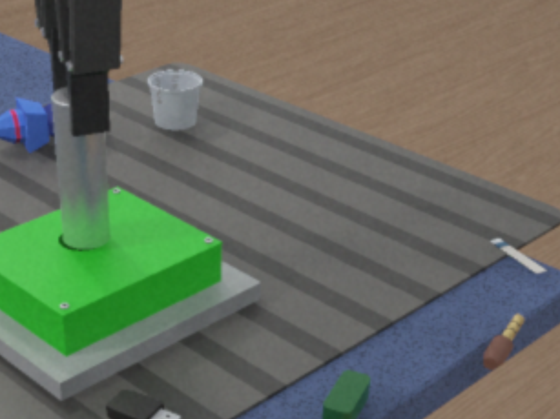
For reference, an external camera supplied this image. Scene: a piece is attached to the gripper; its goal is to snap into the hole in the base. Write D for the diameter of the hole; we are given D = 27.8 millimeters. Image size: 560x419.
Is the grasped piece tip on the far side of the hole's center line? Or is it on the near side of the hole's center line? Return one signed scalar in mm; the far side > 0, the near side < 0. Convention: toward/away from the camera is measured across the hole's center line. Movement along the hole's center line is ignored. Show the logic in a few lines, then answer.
Tip at (86, 237), hole at (82, 238)
Gap along the axis ≈ 2.6 mm
Pushed straight in, it lands at (87, 240)
Its miss has a component of 2.3 px to the near side
Scale that way ≈ 0.85 px/mm
Offset = 2.3 / 0.85 = 2.7 mm
Answer: -2.7
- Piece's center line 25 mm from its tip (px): (84, 197)
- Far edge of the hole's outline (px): (81, 227)
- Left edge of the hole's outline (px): (58, 240)
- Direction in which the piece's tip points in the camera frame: [0.00, 0.80, 0.60]
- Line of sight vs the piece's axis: 61°
